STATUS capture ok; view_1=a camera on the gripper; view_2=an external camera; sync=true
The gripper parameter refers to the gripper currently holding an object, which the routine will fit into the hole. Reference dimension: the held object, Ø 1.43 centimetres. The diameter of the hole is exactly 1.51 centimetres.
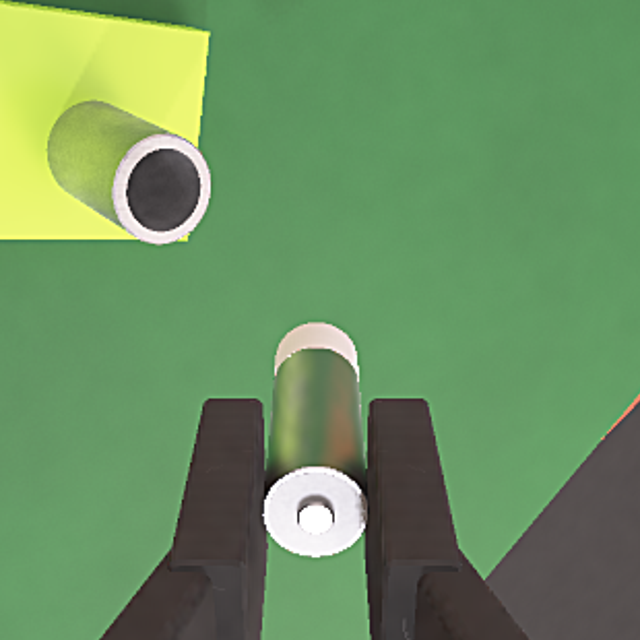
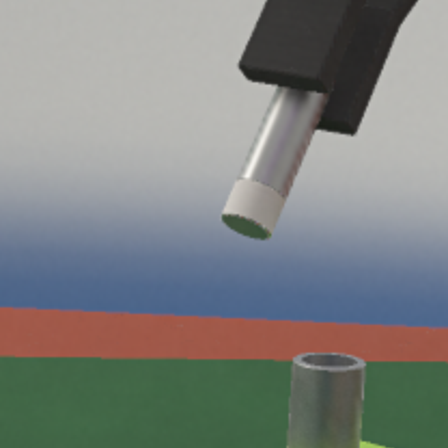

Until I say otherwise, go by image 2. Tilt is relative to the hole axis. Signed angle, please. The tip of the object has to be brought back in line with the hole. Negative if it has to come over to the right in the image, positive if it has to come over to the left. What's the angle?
-17°
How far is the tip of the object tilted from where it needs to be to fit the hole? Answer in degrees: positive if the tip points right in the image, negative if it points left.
-17°
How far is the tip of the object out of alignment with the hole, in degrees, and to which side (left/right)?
17 degrees, left
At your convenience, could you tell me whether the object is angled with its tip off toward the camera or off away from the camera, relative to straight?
Toward
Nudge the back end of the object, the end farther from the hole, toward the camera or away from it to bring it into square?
Toward the camera
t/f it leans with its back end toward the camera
false
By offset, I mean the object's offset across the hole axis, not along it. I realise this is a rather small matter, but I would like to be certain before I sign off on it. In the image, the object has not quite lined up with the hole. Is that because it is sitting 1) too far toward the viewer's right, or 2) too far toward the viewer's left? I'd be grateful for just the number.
2
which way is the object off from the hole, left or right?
left
